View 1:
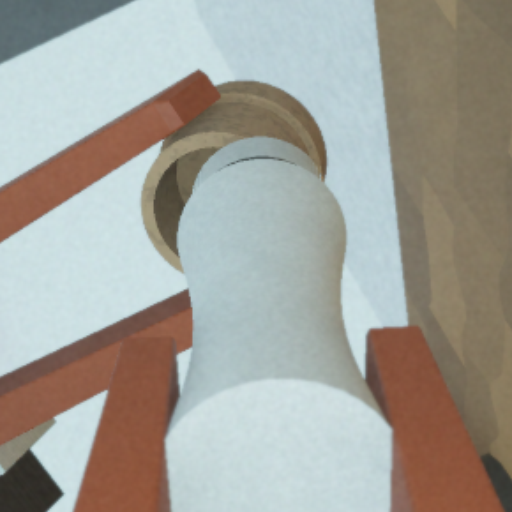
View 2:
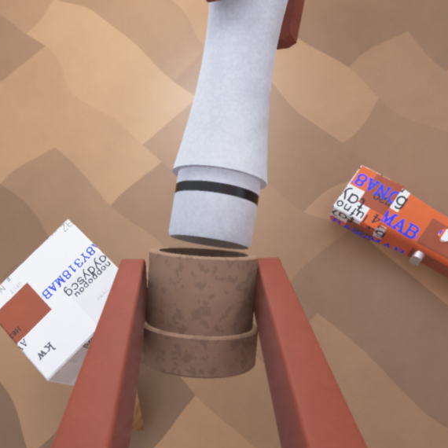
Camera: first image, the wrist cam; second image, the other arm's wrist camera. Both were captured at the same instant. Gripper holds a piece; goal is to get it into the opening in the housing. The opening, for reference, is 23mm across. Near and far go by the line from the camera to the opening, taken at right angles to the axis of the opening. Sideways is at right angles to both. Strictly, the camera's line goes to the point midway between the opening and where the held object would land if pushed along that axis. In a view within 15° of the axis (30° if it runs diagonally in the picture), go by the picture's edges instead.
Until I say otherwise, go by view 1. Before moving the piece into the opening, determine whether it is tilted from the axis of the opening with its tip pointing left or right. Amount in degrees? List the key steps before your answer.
Tip at x=259, y=201
50 mm back along its center line: x=269, y=336
If it were straight, that would be at x=196, y=336
The difference has a component of 64.0 px right
At about 7.79 px/mm, that's 64.0 / 7.79 = 8.2 mm
Its tail end leans asin(8.2 / 50) = 9° that way, so its tip points left
Answer: left, 9°

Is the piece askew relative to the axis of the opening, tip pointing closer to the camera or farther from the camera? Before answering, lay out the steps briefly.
Tip at x=259, y=201
50 mm back along its center line: x=269, y=336
If it were straight, that would be at x=196, y=336
The difference has a component of 29.9 px closer to the camera
At about 6.83 px/mm, that's 29.9 / 6.83 = 4.4 mm
Its tail end leans asin(4.4 / 50) = 5° that way, so its tip points farther from the camera
Answer: farther

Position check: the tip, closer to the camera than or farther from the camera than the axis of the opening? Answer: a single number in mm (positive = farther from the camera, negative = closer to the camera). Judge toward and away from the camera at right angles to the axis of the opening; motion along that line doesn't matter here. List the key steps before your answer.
View 1: tip at x=259, y=201, opening at x=219, y=212
View 2: tip at x=209, y=242, opening at x=203, y=252
Let g be the gap along the axis, d the offset away from view 1's camera, and s the offset to the right in view 1
s ≈ 5.2 mm
In view 1 it looks -4.8 mm out along the axis: 0.4 g + 0.92 d - 0.03 s = -4.8
In view 2 it looks 2.8 mm out along the axis: 1.0 g - 0.07 d + 0.04 s = 2.8
Solving: g = 2.2 mm, d = -6.0 mm
Answer: -6.0
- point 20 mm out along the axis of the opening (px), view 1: x=194, y=258
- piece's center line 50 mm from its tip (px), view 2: x=238, y=61
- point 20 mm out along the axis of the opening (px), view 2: x=208, y=172
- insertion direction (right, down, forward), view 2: [-0.06, 0.99, 0.14]
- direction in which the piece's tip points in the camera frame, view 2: [-0.16, 0.99, -0.01]
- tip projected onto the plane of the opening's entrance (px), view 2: x=208, y=250
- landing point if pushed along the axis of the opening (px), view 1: x=261, y=196

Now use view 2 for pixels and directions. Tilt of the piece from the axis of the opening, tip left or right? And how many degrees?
left, 5°

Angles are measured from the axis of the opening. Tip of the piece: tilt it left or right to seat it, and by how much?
Right by 5°
